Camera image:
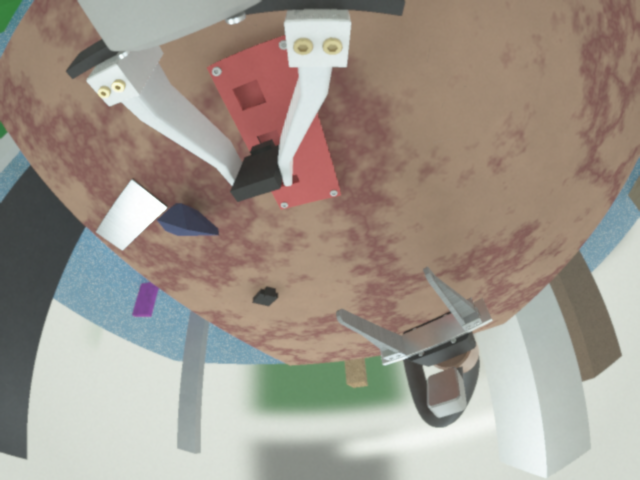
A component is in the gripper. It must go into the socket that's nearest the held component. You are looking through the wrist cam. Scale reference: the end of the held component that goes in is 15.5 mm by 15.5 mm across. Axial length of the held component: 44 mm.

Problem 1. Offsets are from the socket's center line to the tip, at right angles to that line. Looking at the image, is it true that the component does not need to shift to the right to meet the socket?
No
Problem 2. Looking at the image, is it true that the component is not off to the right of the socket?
Yes
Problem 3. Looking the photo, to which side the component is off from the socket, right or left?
Left
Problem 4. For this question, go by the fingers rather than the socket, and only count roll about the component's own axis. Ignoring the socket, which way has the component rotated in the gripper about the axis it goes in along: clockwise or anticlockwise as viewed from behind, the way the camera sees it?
anticlockwise
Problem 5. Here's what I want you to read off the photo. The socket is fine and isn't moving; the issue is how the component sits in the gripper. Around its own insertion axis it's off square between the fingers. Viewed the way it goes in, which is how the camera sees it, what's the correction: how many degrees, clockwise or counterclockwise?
18 degrees clockwise
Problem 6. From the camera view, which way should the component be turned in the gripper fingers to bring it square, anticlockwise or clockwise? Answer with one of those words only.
clockwise
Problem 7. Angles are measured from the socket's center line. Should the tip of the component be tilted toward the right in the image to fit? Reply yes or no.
no
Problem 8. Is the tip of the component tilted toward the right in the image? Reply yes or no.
yes
